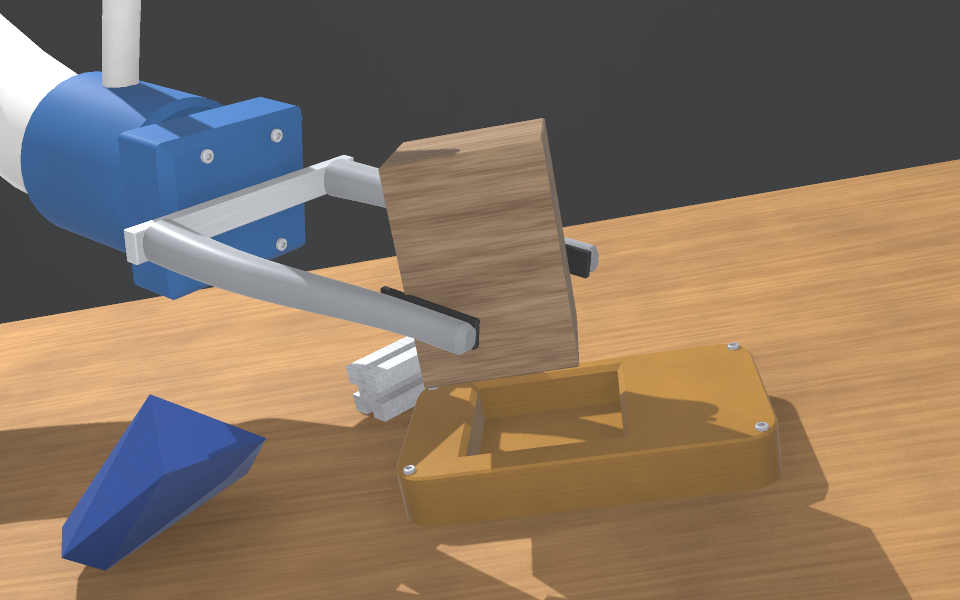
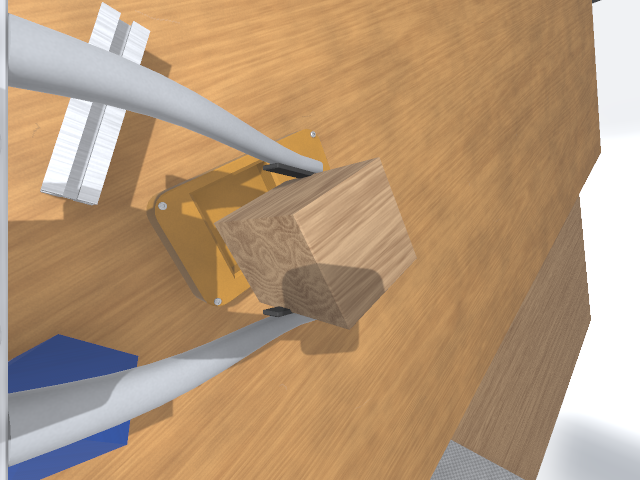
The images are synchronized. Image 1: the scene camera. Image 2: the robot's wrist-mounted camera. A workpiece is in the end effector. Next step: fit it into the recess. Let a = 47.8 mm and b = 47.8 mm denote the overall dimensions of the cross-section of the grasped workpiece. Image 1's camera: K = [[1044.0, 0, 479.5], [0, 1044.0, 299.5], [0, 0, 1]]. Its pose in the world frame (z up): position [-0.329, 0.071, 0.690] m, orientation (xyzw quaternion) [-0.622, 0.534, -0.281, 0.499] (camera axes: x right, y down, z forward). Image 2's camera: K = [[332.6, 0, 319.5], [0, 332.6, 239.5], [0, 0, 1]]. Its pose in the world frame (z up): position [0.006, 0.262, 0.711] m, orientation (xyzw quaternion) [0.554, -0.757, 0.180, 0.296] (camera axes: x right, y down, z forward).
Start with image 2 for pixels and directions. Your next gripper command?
Tilt the workpiece's tail end 3.2 degrees down in the image and 2.1 degrees away from the camera, pivoting on its leading end. Move the workpiece 13 mm up in the image and 2 mm away from the camera. Then guide it straight in.
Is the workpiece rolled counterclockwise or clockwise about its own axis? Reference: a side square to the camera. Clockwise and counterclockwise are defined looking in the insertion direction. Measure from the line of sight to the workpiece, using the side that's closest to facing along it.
Counterclockwise
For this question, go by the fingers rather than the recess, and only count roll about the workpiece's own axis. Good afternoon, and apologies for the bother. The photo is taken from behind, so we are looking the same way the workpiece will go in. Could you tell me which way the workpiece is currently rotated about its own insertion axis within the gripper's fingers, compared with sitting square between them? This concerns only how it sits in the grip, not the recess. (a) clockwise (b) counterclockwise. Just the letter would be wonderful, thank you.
b
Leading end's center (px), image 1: (505, 351)
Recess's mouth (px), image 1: (544, 406)
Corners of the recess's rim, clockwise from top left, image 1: (477, 384), (616, 365), (623, 433), (464, 453)
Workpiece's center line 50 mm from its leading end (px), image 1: (477, 202)
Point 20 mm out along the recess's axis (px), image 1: (535, 354)
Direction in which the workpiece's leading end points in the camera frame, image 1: [0.18, 0.94, 0.28]
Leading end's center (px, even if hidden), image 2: (272, 240)
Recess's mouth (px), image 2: (251, 215)
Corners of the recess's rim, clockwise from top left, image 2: (193, 195), (267, 159), (298, 232), (236, 274)
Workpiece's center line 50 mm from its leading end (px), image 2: (332, 240)
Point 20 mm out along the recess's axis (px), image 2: (269, 215)
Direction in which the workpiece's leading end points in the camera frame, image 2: [-0.62, 0.00, 0.78]
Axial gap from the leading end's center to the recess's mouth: 27 mm
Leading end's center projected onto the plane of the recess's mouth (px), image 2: (248, 237)
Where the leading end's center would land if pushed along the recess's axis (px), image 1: (519, 424)
